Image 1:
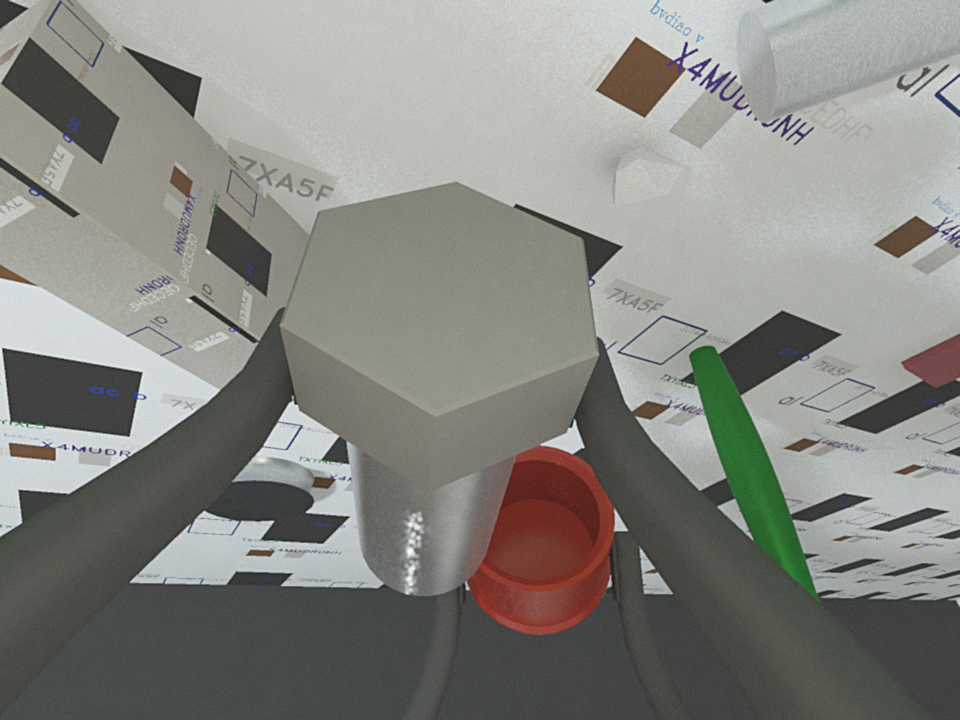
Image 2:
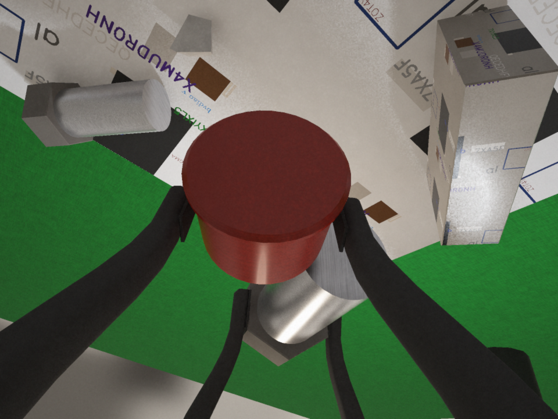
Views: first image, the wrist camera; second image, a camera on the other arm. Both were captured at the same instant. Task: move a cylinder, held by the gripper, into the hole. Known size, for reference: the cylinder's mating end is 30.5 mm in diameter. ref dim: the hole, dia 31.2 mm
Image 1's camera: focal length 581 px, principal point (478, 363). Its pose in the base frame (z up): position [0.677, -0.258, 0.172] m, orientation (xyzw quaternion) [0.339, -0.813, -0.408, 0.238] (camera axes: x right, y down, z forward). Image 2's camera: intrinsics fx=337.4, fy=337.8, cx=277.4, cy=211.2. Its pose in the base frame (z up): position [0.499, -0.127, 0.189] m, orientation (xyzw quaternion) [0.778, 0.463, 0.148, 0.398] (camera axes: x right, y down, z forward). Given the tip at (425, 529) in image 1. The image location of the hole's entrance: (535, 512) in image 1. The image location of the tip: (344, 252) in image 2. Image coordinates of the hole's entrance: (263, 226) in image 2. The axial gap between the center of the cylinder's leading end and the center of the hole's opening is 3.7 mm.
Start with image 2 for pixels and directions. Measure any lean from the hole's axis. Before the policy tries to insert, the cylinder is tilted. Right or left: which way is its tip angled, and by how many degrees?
Right, 10.6 degrees

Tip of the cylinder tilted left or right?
Right

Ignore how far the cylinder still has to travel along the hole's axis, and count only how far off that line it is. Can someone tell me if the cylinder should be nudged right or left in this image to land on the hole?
It should be nudged left.
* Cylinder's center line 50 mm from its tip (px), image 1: (436, 406)
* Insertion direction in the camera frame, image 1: [0.09, 0.64, 0.76]
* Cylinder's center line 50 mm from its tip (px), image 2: (296, 301)
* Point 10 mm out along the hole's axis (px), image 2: (262, 241)
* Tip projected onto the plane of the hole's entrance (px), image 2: (347, 246)
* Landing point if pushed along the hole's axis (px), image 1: (427, 535)

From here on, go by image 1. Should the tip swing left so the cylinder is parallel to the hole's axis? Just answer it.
No

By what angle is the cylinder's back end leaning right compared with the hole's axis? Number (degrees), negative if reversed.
10.8
